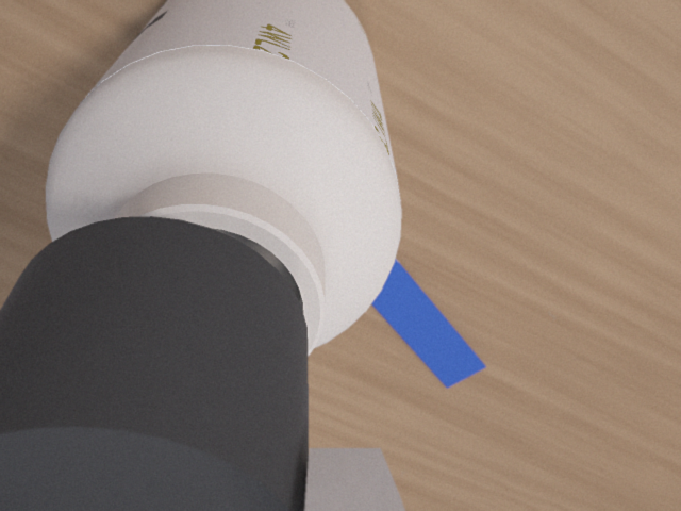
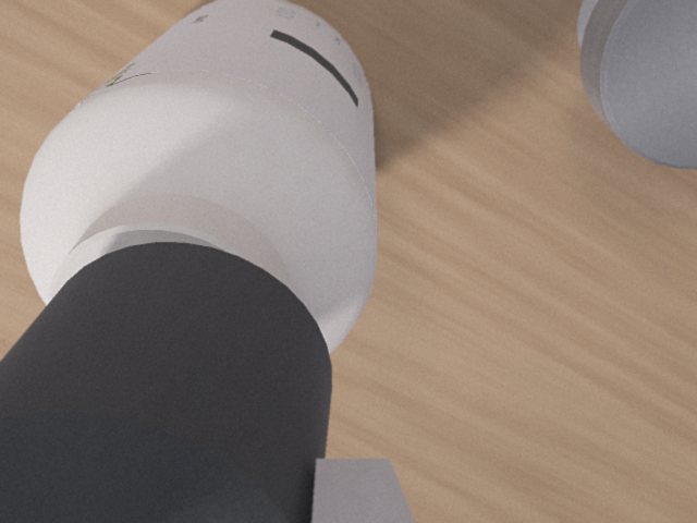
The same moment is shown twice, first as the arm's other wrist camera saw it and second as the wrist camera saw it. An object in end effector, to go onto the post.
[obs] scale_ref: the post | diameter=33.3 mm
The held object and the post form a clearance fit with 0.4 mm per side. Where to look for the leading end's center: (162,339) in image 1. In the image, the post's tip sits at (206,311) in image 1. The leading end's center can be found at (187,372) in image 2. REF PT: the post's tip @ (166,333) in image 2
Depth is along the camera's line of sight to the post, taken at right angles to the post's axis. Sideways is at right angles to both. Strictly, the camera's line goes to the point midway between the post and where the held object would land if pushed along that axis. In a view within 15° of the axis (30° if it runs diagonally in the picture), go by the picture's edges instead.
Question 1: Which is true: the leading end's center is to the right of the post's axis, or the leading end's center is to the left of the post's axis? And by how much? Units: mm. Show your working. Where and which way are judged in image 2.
Leading end at (187,372), post at (166,333)
Gap along the axis ≈ 7.3 mm
Pushed straight on, it lands at (199,339)
Its miss has a component of 33.1 px right
Scale that way ≈ 7.35 px/mm
Offset = 33.1 / 7.35 = 4.5 mm
Answer: 4.5 mm right
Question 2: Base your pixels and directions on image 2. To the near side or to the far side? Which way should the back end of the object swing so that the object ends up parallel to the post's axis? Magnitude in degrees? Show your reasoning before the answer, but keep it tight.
Leading end at (187,372)
20 mm back along its center line: (141,485)
If it were straight, that would be at (146,490)
The difference has a component of 3.4 px to the near side
At about 6.77 px/mm, that's 3.4 / 6.77 = 0.5 mm
Its back end leans asin(0.5 / 20) = 1° that way, so its leading end points to the far side
Answer: 1 deg to the far side
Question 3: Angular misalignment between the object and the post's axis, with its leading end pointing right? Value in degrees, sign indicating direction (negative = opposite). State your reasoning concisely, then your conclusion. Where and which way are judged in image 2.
Leading end at (187,372)
20 mm back along its center line: (141,485)
If it were straight, that would be at (146,490)
The difference has a component of 7.0 px left
At about 9.67 px/mm, that's 7.0 / 9.67 = 0.7 mm
Its back end leans asin(0.7 / 20) = 2° that way, so its leading end points right
Answer: 2
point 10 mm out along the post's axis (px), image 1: (194,359)
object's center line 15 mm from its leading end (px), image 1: (140,428)
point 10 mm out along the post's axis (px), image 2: (146,378)
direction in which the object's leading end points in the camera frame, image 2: [0.04, -0.45, 0.89]
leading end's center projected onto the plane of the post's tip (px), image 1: (173,306)
